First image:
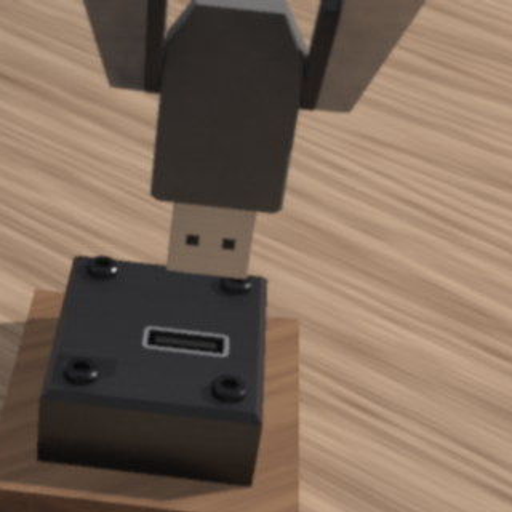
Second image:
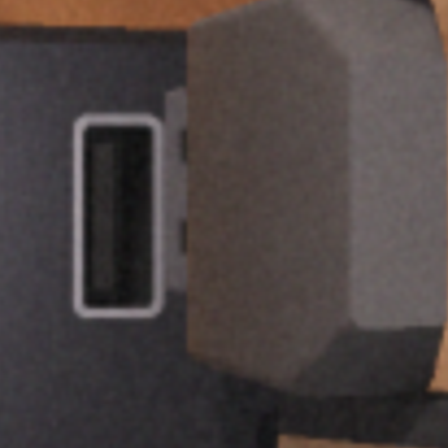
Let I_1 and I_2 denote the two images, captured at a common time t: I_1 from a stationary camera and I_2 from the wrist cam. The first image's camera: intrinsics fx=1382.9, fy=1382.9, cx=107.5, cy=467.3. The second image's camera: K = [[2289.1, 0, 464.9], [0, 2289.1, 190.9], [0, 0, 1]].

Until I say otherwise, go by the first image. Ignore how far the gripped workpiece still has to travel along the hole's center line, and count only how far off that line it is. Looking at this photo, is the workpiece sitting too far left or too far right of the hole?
It's sitting too far right.
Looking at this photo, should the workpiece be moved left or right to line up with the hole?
It should be moved left.
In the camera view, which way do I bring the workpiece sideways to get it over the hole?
To the left
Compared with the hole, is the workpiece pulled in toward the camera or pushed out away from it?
Pulled in
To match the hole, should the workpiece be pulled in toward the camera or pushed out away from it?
Pushed out
